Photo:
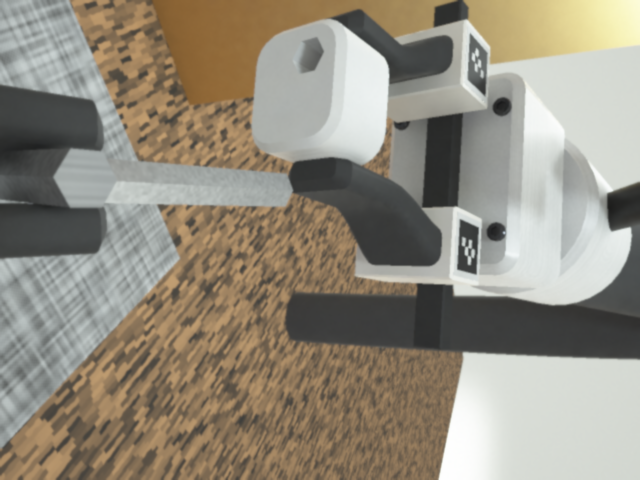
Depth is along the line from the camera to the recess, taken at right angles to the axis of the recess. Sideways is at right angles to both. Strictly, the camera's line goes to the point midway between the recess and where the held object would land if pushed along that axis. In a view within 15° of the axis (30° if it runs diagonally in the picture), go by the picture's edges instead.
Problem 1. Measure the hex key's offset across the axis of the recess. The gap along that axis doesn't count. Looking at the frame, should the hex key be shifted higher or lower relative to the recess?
Higher

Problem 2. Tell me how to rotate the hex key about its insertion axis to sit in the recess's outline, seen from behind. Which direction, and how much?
Counterclockwise, 5.7 degrees

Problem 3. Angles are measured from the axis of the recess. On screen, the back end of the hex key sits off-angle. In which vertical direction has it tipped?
Down

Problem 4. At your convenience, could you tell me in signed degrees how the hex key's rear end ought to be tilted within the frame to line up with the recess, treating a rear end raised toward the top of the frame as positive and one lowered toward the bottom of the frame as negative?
+9.8°
